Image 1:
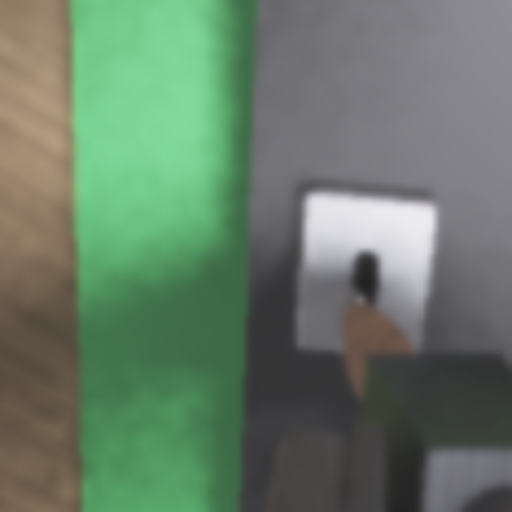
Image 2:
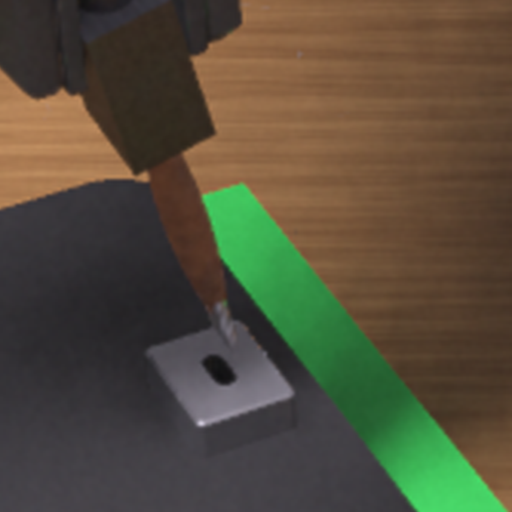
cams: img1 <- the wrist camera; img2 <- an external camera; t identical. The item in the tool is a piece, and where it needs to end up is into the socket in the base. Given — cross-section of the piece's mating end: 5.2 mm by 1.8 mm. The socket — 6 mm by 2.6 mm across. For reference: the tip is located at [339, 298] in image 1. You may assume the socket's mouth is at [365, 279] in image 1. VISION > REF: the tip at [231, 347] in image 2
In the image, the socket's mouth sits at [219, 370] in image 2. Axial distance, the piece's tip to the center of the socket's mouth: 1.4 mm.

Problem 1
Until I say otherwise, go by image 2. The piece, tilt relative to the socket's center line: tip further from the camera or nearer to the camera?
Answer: Further

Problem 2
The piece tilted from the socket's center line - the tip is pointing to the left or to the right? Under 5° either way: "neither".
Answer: Right

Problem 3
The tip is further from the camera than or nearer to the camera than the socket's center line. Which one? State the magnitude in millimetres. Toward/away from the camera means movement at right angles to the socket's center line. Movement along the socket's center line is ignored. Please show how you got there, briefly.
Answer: Image 2: tip at [231, 347], socket at [219, 370]
Image 1: tip at [339, 298], socket at [365, 279]
Let g be the gap along the axis, d the offset away from image 2's camera, and s the offset to the right in image 2
s ≈ 1.6 mm
In image 2 it looks 2.7 mm out along the axis: 0.78 g + 0.62 d = 2.7
In image 1 it looks 2.3 mm out along the axis: 0.31 g + 0.9 d - 0.3 s = 2.3
Solving: g = 1.4 mm, d = 2.6 mm
So: Further, 2.6 mm

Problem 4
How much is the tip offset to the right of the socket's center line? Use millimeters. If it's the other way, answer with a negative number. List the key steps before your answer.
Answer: Tip at [231, 347], socket at [219, 370]
Gap along the axis ≈ 1.4 mm
Pushed straight in, it lands at [231, 355]
Its miss has a component of 13.3 px to the right
Scale that way ≈ 8.08 px/mm
Offset = 13.3 / 8.08 = 1.6 mm
So: 1.6
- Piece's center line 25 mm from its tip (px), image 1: [390, 379]
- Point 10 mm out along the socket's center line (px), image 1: [360, 312]
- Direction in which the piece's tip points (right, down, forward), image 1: [-0.25, -0.43, 0.87]
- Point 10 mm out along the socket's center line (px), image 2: [214, 305]
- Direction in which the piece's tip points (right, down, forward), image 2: [0.19, 0.57, 0.80]
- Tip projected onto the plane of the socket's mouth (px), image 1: [339, 294]
